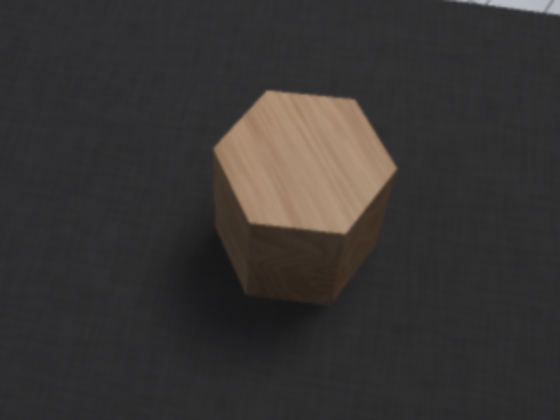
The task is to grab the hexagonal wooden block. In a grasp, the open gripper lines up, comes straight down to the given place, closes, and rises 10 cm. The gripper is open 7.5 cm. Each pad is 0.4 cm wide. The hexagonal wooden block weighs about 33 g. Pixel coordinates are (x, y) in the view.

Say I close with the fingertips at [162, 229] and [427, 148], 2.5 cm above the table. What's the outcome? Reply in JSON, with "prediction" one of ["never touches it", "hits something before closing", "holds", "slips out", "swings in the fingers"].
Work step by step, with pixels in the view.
Way in: clear.
The fingers overlap it by 1.6 cm from their tips.
Width at the pads: 3.9 cm
Once gripped, the pads press on it head-on.
Weight: about 33 g
Center of mass: [299, 200], 0.1 cm horizontally from the middle of where it's gripped
The pads can hold that.
Answer: {"prediction": "holds"}
